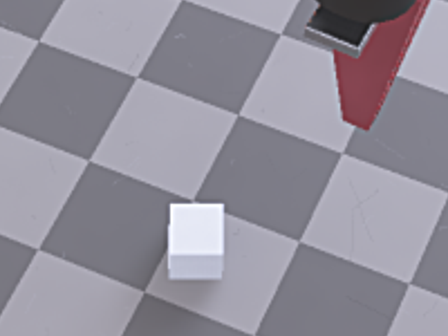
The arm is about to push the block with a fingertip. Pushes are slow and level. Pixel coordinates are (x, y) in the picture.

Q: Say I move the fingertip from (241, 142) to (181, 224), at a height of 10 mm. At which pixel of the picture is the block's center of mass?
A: (195, 241)

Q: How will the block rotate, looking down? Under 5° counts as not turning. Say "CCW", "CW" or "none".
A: CCW
